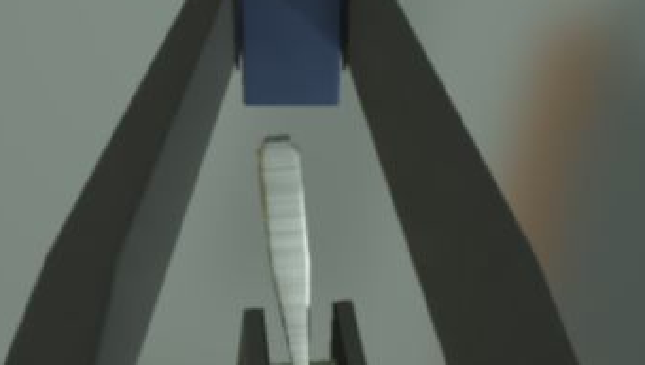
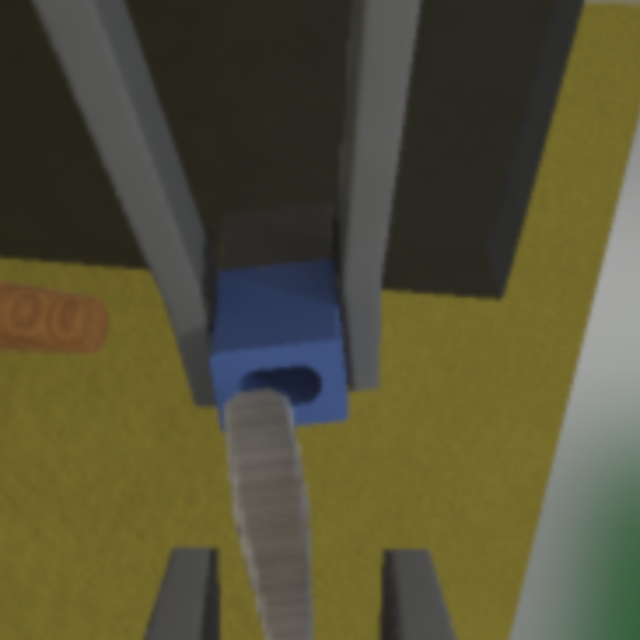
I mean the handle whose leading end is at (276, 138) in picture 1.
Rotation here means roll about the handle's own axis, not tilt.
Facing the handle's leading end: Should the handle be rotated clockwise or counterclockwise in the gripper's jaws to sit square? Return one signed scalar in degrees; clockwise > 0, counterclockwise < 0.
-5

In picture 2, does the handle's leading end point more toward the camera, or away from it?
away
